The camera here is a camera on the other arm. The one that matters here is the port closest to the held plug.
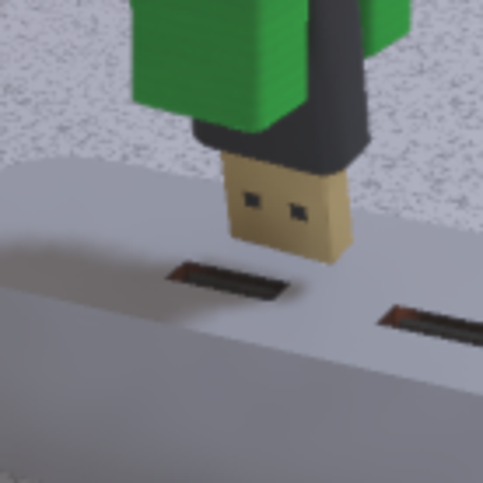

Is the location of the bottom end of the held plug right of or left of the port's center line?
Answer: Right
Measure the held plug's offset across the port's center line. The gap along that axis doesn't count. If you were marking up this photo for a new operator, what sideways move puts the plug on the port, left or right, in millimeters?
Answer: Left, 6.5 mm
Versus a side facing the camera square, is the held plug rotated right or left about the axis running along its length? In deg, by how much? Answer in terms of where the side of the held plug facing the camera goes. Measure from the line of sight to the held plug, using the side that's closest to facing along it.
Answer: Left, 33°
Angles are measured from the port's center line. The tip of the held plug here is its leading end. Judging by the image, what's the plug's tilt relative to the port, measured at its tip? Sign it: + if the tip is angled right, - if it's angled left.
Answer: 5°
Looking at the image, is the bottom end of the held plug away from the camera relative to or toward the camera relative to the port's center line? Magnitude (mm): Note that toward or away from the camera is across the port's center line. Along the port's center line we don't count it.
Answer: Away, 0.4 mm
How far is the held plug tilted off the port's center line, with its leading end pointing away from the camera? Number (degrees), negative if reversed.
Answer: +10
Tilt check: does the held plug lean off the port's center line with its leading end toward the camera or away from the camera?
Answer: Away
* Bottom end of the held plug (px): (291, 240)
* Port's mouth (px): (227, 280)
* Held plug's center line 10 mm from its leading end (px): (283, 158)
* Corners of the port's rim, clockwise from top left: (163, 278), (185, 260), (292, 282), (272, 302)
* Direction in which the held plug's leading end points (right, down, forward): [0.09, 0.88, 0.46]
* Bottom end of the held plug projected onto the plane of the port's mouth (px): (291, 278)
